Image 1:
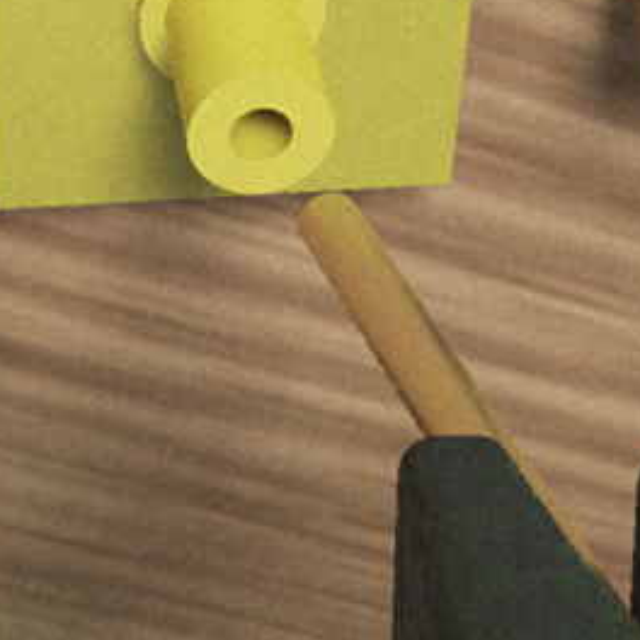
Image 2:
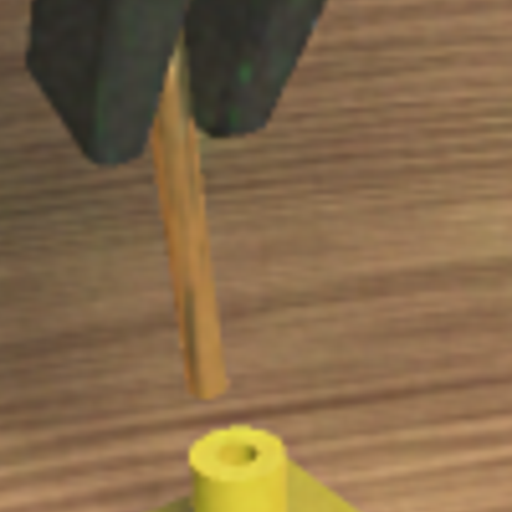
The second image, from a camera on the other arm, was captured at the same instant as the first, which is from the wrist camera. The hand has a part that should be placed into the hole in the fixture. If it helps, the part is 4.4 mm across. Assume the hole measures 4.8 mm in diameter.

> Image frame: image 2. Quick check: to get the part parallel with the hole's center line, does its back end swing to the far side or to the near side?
Far side

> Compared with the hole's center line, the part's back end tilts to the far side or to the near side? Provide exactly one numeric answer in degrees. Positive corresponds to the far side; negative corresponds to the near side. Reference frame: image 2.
-11

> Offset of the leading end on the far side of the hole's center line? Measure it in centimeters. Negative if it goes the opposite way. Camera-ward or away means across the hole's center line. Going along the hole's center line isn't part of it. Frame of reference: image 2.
-0.1

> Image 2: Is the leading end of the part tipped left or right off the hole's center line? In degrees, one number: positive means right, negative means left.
3

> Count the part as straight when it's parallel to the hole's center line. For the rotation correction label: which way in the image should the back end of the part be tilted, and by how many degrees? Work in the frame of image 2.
Right, 3°
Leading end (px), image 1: [327, 220]
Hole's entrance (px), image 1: [260, 134]
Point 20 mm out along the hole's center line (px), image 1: [302, 306]
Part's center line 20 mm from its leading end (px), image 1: [426, 374]
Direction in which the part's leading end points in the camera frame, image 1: [-0.17, -0.49, 0.85]
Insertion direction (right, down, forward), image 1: [-0.03, -0.62, 0.79]
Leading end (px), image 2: [206, 385]
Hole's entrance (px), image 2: [237, 454]
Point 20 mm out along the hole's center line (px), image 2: [228, 301]
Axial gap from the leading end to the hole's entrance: 1.0 cm
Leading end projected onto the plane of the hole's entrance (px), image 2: [211, 462]
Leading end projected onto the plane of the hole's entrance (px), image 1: [304, 135]

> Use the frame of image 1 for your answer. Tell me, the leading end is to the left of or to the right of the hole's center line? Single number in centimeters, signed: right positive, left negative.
0.3

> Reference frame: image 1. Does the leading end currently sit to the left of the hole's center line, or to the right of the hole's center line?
Right
